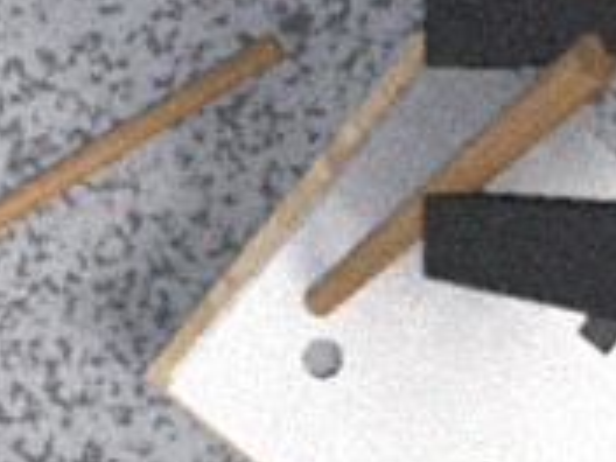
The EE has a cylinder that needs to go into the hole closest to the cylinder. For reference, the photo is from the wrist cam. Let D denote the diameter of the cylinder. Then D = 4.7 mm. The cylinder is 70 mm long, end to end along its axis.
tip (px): (318, 302)
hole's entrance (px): (322, 358)
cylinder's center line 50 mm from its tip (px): (492, 149)
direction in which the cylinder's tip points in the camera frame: [-0.28, 0.45, 0.85]
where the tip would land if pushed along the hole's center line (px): (317, 301)
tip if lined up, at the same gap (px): (323, 359)

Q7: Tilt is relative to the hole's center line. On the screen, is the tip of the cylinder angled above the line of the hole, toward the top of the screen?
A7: No

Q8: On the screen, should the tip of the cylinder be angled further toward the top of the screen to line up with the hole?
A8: Yes

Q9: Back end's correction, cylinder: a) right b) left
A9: b

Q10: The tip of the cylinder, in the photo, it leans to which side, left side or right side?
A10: left

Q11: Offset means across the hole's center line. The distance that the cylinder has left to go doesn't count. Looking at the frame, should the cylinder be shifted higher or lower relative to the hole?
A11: Lower

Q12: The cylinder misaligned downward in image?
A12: No
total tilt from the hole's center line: 26 degrees
